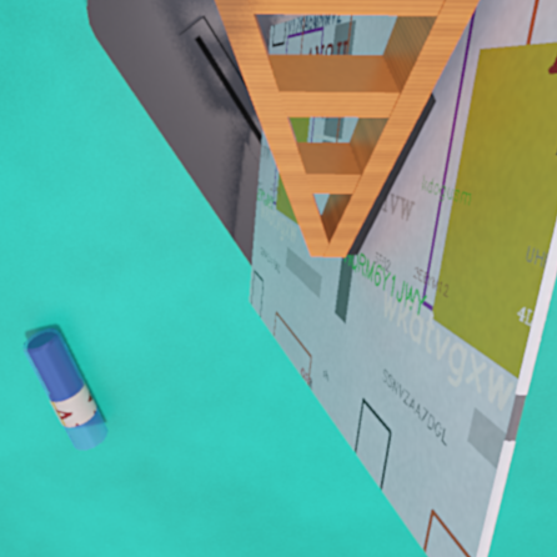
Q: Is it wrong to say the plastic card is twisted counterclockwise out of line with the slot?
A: Yes

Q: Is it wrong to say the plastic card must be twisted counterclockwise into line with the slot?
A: No

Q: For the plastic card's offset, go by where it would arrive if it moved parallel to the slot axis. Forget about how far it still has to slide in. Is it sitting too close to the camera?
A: No

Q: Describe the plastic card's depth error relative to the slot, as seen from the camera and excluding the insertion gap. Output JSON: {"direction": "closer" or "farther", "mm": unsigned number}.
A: {"direction": "farther", "mm": 1}

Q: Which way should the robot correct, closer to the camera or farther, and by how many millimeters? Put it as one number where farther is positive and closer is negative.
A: -1 mm

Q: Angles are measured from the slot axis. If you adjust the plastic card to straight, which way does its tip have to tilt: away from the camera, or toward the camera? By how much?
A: Toward the camera, 8 degrees

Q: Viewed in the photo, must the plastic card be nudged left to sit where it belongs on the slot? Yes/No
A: No

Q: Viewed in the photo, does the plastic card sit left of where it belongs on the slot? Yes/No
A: Yes

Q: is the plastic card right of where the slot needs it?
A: no

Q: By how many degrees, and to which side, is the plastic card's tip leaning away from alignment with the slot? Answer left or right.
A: 13 degrees, left

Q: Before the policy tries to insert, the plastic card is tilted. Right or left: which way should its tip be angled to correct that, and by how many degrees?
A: Right, 13 degrees
